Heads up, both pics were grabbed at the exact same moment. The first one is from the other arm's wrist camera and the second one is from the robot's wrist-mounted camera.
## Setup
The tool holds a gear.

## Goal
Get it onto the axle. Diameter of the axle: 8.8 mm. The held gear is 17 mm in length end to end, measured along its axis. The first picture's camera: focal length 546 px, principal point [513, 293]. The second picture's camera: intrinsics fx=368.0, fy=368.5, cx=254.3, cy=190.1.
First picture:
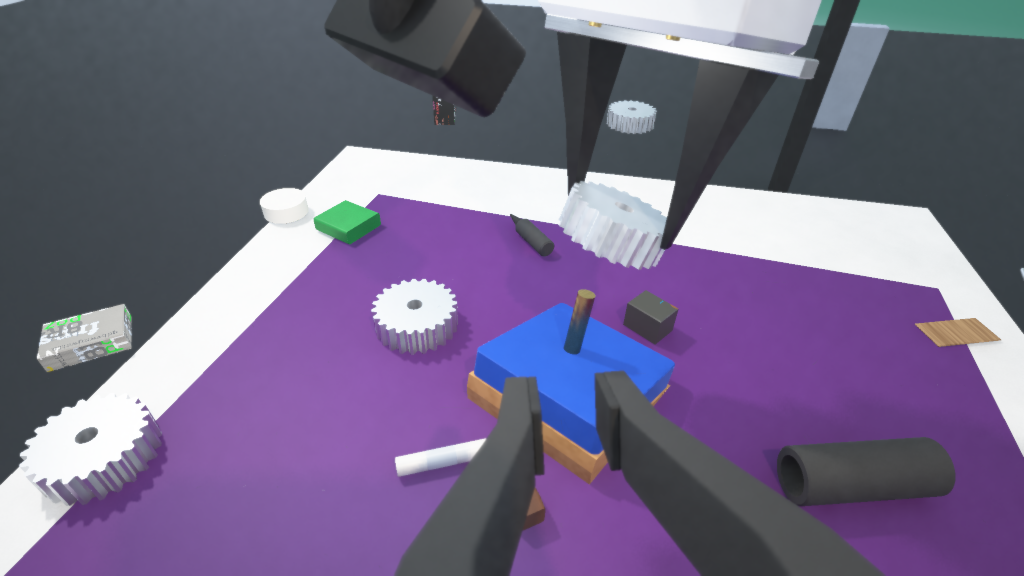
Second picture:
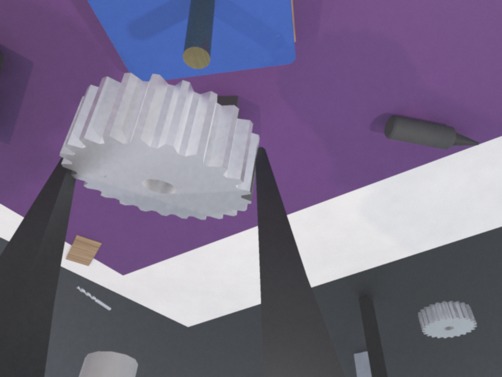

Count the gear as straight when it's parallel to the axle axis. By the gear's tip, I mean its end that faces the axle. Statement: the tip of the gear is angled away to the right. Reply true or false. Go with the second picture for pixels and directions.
true

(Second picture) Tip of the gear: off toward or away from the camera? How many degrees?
Toward, 8°

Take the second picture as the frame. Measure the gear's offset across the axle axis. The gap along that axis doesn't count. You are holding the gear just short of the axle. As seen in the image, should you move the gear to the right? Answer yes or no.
Yes

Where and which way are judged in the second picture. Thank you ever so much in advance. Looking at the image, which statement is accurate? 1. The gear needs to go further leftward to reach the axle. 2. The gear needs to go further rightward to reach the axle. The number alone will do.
2

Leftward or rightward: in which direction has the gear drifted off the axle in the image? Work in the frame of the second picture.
Leftward
